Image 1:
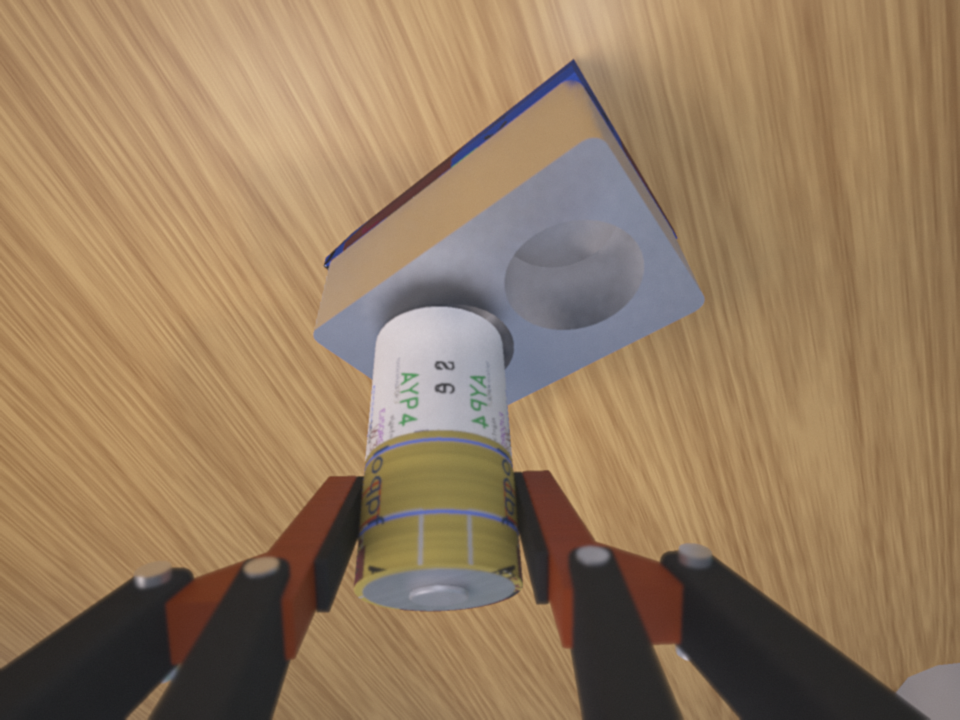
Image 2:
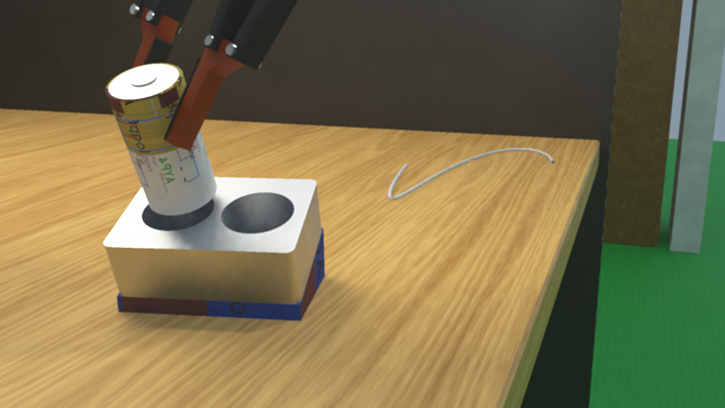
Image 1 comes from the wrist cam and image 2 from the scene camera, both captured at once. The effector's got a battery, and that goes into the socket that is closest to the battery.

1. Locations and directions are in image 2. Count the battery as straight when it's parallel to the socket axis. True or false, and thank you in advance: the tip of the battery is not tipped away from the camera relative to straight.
False
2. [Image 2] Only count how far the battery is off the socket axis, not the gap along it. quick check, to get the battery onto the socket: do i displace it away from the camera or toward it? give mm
toward the camera, 5.4 mm
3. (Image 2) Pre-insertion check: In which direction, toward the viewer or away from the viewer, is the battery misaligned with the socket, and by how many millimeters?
Away from the viewer, 5.4 mm
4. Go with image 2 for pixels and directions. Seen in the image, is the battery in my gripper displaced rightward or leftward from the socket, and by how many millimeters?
Rightward, 3.9 mm
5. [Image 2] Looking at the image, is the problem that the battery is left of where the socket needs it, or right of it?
It's right of it.
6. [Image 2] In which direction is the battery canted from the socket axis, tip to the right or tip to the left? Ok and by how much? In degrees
Right, 5°
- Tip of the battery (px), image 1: [439, 348]
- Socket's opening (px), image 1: [452, 350]
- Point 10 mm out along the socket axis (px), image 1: [452, 378]
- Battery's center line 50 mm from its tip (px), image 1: [439, 536]
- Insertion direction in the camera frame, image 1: [-0.04, -0.73, 0.68]
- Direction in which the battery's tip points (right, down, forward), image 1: [-0.04, -0.80, 0.60]
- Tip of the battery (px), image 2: [183, 194]
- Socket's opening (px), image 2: [178, 209]
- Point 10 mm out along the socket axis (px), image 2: [173, 192]
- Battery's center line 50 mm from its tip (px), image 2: [151, 103]
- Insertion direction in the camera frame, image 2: [0.05, 0.83, 0.56]
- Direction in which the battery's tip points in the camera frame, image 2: [0.12, 0.78, 0.61]
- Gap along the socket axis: 4.6 mm
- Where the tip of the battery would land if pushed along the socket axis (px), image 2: [184, 202]
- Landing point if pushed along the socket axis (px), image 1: [439, 336]
